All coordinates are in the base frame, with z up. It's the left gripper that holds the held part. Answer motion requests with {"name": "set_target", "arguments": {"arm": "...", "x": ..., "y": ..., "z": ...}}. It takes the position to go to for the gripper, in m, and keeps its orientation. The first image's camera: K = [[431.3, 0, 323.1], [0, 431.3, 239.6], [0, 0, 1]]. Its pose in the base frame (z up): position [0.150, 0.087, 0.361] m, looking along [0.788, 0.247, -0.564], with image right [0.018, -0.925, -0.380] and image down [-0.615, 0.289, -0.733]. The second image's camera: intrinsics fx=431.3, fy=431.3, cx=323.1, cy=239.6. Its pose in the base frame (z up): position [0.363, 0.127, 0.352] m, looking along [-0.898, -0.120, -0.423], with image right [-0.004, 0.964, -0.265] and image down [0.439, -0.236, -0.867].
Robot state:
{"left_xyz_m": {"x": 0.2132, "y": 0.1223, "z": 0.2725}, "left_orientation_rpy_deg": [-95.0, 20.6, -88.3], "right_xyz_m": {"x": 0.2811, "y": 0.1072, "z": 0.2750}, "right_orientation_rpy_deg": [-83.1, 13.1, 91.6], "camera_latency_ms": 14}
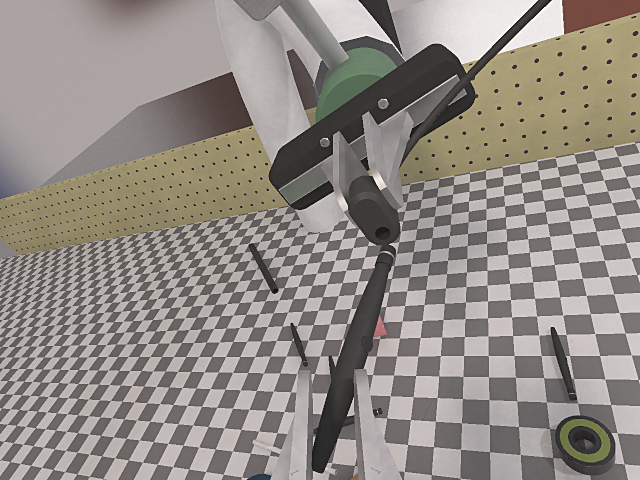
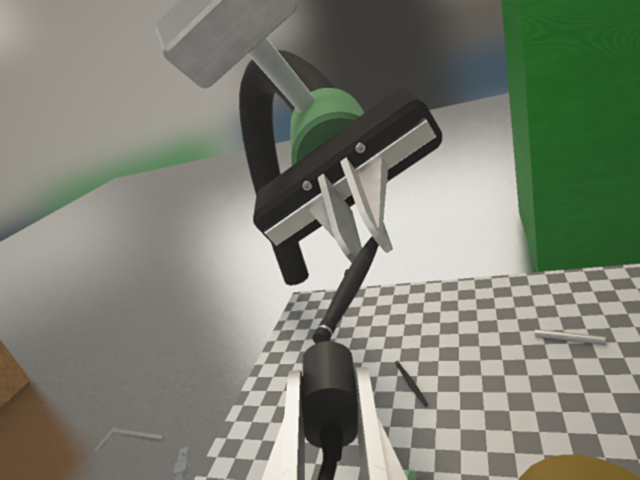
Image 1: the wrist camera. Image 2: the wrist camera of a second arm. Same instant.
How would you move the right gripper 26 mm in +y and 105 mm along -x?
{"name": "set_target", "arguments": {"arm": "right", "x": 0.1761, "y": 0.1332, "z": 0.2750}}
